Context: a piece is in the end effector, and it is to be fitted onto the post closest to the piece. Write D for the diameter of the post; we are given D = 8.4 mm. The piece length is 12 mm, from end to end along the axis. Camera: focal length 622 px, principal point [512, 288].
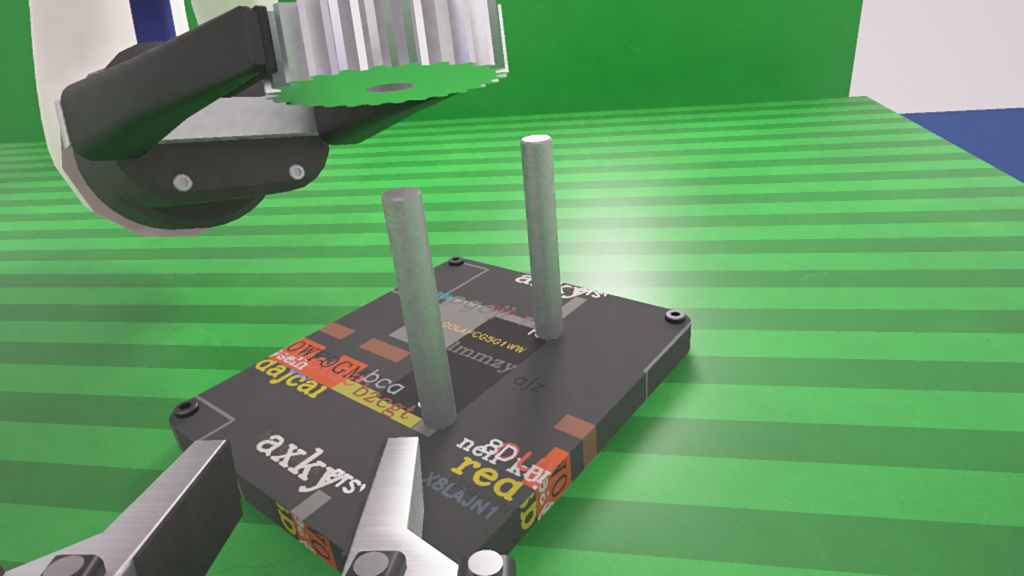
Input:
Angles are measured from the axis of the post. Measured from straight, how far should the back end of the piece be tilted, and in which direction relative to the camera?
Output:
16°, toward the camera
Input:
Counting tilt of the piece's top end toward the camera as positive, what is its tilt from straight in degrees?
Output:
-16°
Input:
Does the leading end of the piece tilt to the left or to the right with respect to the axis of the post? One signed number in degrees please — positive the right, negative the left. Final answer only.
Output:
-1
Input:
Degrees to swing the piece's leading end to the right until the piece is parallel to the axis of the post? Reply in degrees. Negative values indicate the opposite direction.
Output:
1
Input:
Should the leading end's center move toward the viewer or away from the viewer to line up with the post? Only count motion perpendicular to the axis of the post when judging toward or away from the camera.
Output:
Away
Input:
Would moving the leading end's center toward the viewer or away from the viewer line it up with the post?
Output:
Away
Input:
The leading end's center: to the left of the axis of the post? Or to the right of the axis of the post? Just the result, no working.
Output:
Right
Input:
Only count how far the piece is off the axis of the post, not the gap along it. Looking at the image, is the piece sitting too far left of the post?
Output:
No
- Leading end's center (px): [390, 87]
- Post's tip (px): [400, 192]
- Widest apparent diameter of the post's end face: 35 px
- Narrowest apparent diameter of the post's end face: 10 px
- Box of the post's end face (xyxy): [383, 186, 418, 197]
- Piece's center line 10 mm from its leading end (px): [382, 32]
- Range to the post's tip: 13.4 cm
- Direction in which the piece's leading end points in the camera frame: [0.12, 0.98, 0.18]
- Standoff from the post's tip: 21 mm
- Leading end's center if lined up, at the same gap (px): [382, 86]
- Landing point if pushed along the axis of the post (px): [408, 195]
